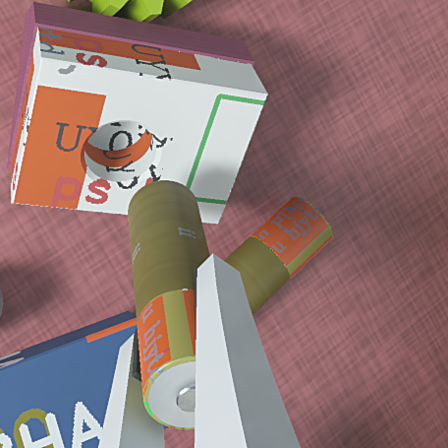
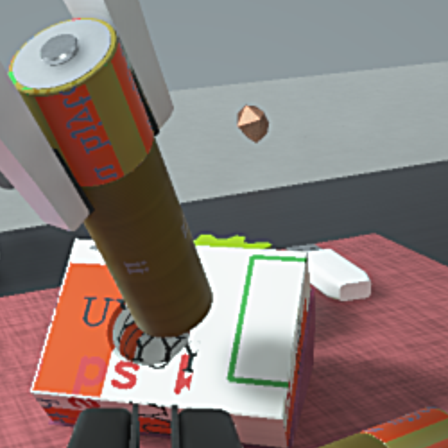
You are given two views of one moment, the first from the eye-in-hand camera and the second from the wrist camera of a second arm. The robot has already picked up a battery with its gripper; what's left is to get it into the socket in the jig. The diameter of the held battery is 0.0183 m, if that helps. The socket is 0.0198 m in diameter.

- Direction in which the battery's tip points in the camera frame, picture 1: [-0.12, -0.46, 0.88]
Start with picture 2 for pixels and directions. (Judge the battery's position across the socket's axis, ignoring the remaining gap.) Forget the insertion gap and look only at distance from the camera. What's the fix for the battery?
Move it away from the camera.
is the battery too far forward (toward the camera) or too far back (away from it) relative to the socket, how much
too far forward, 8 mm
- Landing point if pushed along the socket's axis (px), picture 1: [151, 170]
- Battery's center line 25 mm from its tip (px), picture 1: [172, 267]
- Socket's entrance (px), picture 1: [121, 154]
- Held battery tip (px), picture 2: [173, 305]
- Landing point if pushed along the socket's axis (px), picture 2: [186, 344]
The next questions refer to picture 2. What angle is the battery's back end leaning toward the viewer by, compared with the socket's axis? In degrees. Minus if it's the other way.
-8
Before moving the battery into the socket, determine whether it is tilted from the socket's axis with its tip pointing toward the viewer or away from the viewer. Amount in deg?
Toward, 8 deg
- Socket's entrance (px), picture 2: [150, 327]
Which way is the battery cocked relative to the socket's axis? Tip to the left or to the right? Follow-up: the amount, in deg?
Right, 3 deg
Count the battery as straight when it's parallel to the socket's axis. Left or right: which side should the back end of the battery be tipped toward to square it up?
Right
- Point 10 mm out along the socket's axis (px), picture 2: [142, 305]
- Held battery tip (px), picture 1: [163, 210]
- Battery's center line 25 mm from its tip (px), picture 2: [138, 227]
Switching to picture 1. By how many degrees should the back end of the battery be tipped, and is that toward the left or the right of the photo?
4°, toward the right.
